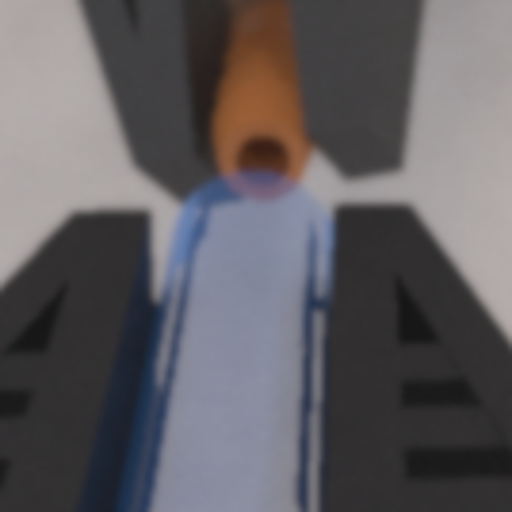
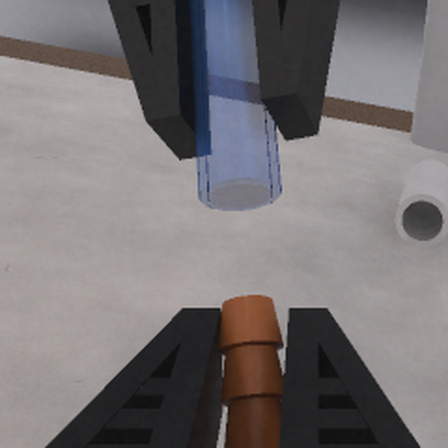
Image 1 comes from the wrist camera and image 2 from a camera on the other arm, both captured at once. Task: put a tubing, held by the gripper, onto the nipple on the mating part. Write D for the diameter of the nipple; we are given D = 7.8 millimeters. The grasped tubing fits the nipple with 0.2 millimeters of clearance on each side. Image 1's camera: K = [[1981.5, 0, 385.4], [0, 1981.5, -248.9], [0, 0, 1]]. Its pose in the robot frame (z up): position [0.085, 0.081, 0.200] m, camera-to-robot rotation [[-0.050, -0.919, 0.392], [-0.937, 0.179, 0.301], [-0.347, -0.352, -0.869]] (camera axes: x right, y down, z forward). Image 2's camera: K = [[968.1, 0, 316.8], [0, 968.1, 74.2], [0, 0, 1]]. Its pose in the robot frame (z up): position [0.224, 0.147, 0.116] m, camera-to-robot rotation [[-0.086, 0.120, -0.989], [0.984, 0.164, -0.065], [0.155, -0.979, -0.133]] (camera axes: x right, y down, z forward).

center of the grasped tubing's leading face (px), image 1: (253, 247)
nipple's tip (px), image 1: (263, 160)
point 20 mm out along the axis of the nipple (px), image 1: (248, 295)
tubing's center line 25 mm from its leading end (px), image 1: (229, 466)
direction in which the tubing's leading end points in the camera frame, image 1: [-0.02, -0.20, 0.98]
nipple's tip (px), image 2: (247, 302)
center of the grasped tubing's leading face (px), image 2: (240, 196)
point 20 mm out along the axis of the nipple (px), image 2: (237, 150)
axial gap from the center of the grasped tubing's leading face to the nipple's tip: 13.6 mm
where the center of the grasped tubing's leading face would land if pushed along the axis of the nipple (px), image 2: (247, 302)
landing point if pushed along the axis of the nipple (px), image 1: (263, 160)
